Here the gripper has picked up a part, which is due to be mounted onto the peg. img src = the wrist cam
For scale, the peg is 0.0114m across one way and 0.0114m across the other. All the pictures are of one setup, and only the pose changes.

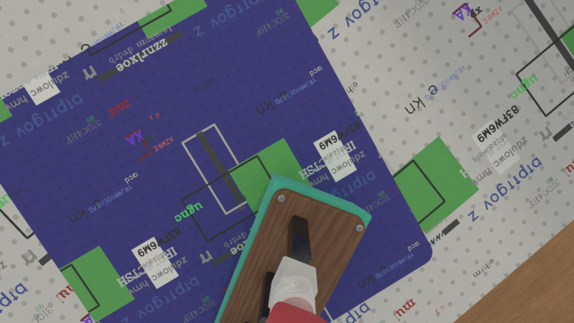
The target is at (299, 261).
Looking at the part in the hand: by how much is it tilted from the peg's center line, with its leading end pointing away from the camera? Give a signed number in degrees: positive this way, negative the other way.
3
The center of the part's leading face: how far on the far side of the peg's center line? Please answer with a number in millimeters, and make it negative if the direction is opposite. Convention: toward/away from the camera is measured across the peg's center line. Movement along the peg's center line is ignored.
-1.4

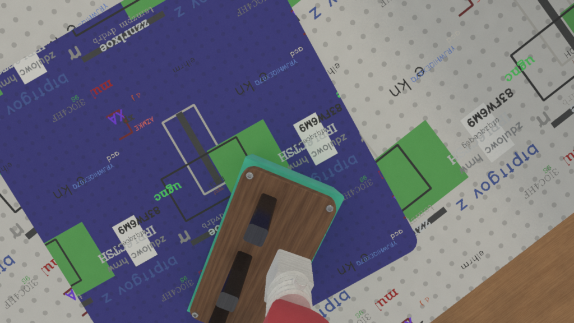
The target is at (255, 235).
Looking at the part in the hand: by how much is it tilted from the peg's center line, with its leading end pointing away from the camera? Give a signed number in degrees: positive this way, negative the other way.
-1
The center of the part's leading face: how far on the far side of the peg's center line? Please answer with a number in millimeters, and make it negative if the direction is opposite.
5.1
